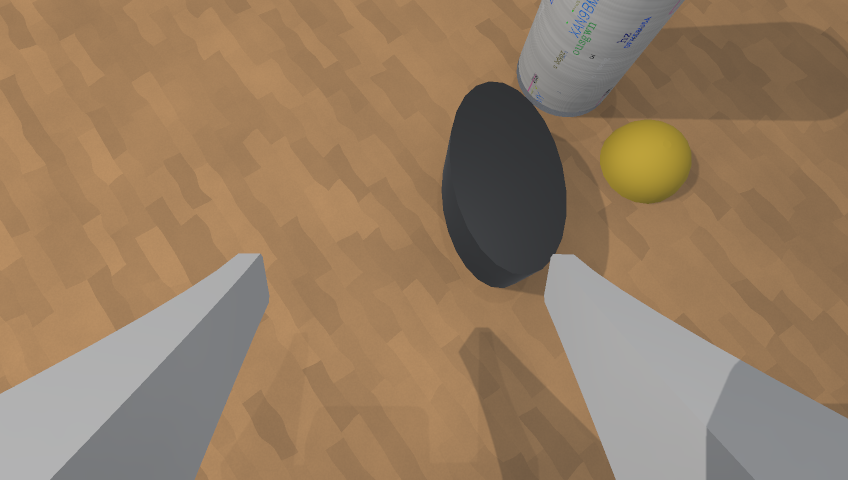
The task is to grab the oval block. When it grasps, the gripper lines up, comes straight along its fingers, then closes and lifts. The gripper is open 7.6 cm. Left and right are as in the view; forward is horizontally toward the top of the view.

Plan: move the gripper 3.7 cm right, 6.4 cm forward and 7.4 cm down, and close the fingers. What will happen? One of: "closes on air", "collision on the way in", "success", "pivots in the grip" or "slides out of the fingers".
success

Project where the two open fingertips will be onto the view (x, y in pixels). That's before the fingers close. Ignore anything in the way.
(407, 167) and (564, 168)

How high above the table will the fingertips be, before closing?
1.9 cm

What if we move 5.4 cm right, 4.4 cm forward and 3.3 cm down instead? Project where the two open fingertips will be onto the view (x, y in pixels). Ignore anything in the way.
(451, 172) and (651, 174)

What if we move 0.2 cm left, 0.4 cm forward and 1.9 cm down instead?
(280, 271) and (521, 271)
